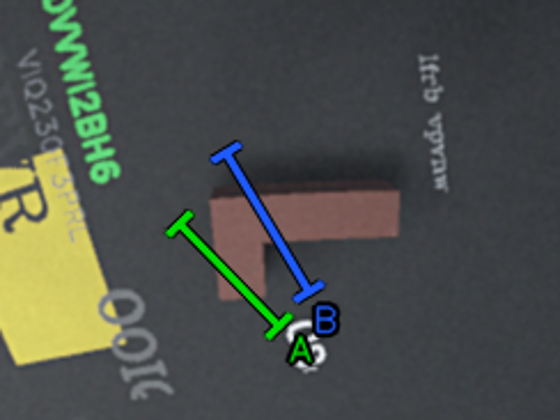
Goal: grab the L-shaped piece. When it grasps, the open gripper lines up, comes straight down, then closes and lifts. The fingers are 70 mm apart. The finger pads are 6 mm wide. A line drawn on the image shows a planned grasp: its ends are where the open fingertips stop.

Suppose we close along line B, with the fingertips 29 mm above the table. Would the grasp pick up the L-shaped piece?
No
